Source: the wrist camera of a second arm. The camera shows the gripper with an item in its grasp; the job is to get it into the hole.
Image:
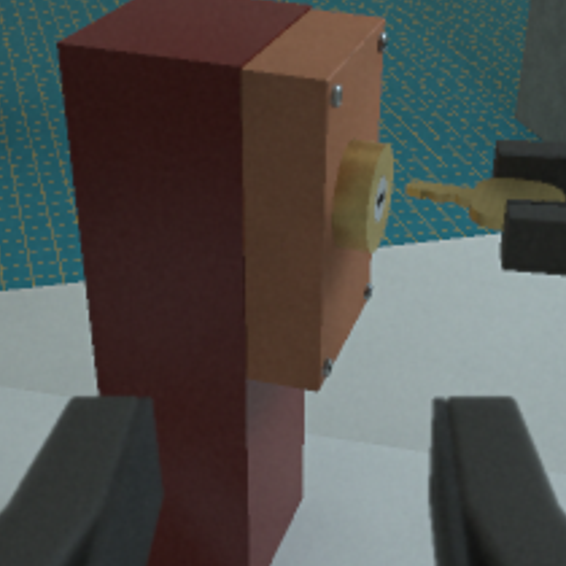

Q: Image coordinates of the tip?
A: (406, 189)

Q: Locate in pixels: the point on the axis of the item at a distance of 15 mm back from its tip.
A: (459, 196)

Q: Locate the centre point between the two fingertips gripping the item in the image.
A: (499, 202)

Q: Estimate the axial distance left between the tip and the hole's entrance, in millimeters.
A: 7.1 mm

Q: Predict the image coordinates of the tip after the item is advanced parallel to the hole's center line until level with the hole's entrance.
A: (381, 185)

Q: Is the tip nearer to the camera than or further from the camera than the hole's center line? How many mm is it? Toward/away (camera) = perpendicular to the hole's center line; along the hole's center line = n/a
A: Unclear from this view: somewhere between 8.0 mm nearer and 8.0 mm further. A closer look or another angle would help.

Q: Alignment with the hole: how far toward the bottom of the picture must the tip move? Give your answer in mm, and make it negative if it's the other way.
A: 3.8

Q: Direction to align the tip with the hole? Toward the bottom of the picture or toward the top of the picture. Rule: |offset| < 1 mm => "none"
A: Down

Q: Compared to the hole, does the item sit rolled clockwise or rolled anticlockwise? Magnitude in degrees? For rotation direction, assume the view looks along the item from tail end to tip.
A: Hard to tell from this view: somewhere between 13° clockwise and 36° anticlockwise. A closer look or another angle would help.

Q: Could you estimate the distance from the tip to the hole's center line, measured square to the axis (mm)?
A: 4.2 mm
